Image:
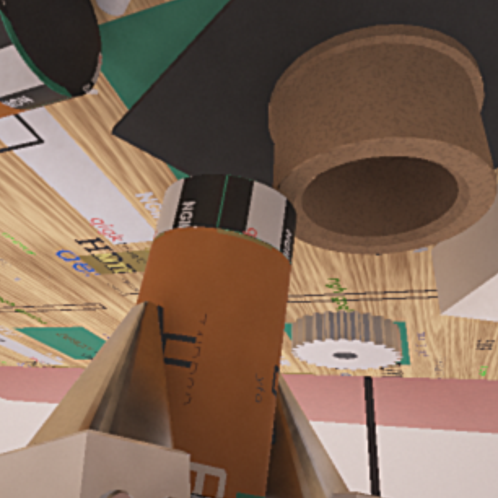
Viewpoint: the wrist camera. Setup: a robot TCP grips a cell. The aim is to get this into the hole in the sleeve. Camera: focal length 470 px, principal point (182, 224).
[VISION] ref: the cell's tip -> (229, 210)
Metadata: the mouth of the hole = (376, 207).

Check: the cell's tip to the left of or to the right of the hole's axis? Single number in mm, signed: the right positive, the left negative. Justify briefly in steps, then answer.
Tip at (229, 210), hole at (376, 207)
Gap along the axis ≈ 1.7 mm
Pushed straight in, it lands at (229, 204)
Its miss has a component of 146.6 px to the left
Scale that way ≈ 4.27 px/mm
Offset = 146.6 / 4.27 = 34.3 mm
Answer: -34.3

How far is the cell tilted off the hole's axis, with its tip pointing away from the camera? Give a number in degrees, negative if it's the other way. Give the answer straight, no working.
-3
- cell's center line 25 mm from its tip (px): (211, 306)
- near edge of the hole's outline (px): (387, 161)
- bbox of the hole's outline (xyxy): [301, 162, 459, 242]
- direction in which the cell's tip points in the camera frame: [0.21, -0.88, 0.43]
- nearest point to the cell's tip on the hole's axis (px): (376, 213)
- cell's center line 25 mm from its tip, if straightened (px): (220, 305)
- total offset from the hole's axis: 34.4 mm
